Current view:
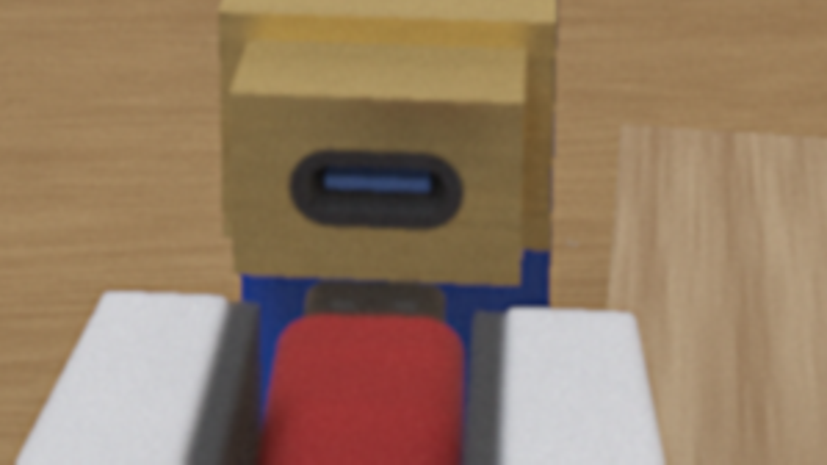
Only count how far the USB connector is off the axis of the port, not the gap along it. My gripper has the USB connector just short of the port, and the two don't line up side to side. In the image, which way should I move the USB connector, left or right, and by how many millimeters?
Left, 1 mm

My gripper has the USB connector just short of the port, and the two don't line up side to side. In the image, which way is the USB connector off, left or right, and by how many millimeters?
Right, 1 mm

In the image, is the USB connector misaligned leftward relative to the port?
No

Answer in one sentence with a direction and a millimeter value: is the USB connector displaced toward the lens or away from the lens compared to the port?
It is displaced 1 mm away from the lens.

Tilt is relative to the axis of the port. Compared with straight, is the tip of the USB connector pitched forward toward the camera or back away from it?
The tip is pitched back away from the camera.

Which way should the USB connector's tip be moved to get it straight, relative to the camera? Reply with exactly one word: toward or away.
toward
